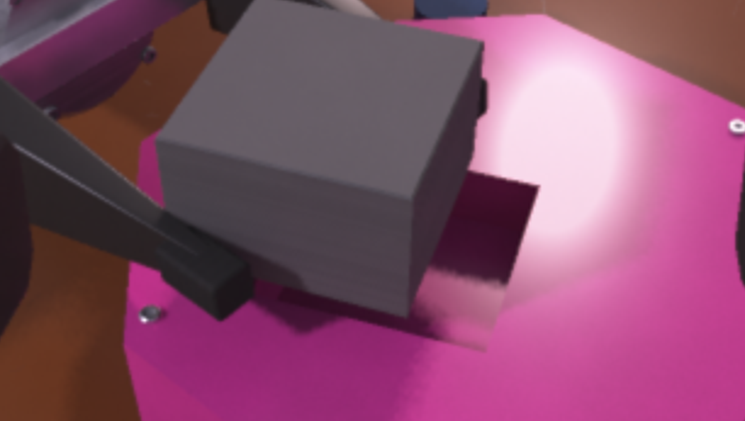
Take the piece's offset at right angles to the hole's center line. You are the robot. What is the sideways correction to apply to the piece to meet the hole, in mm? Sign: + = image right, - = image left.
+17.0 mm

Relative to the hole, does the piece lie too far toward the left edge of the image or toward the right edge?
It lies too far toward the left edge.

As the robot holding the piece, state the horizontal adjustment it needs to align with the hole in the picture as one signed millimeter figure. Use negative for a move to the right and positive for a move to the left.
-17.0 mm

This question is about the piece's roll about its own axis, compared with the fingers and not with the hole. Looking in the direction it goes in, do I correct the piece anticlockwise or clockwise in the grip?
clockwise
